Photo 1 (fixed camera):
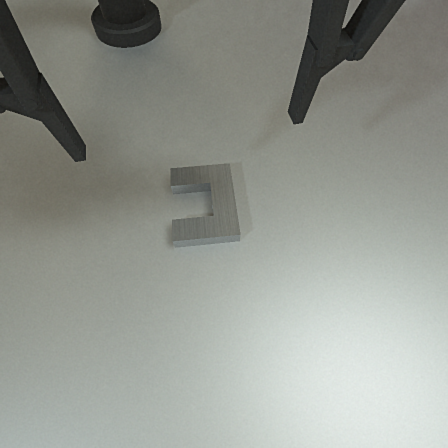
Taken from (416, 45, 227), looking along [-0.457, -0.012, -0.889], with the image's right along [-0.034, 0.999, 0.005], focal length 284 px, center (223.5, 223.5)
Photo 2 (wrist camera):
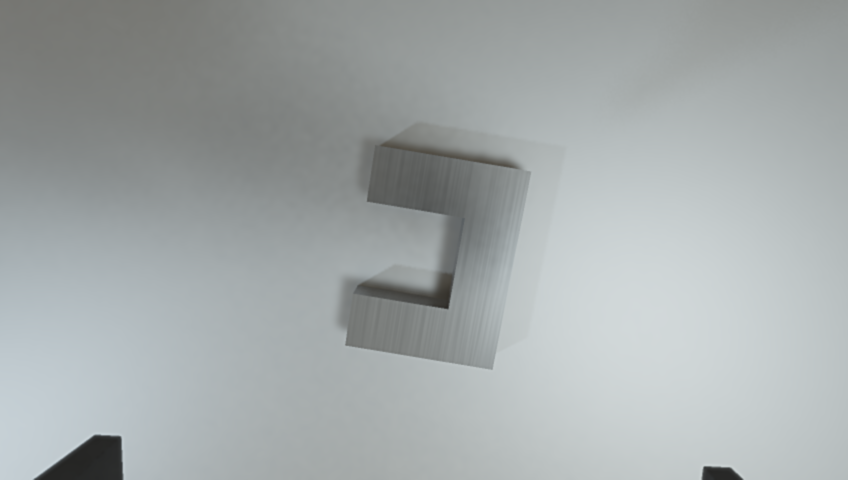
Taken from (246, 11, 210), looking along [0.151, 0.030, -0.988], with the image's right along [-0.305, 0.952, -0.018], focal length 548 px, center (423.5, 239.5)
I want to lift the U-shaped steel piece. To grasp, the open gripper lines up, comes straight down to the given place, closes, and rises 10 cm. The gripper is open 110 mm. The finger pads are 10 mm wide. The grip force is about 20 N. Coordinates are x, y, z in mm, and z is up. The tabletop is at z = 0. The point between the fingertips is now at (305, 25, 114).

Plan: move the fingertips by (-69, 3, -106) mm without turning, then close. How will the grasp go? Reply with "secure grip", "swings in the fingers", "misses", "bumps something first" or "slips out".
slips out

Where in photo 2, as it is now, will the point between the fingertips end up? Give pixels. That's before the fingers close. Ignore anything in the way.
(487, 142)

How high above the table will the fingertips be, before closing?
8 mm

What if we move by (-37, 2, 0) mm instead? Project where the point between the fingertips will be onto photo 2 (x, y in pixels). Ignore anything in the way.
(480, 297)
